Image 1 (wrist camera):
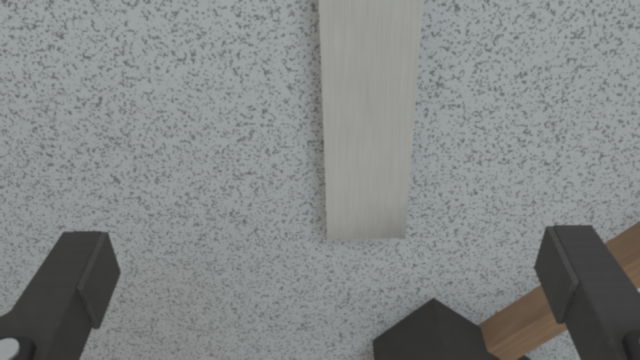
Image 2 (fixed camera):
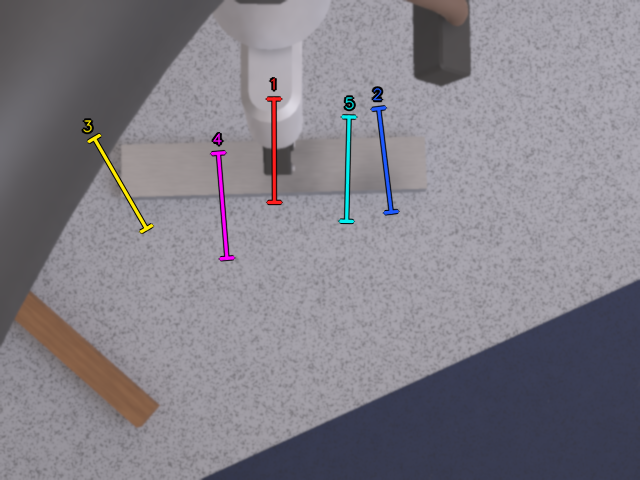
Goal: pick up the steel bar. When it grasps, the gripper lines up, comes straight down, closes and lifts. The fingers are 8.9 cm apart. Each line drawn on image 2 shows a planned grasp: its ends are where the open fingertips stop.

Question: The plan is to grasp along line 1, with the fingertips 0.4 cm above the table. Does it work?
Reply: Yes.
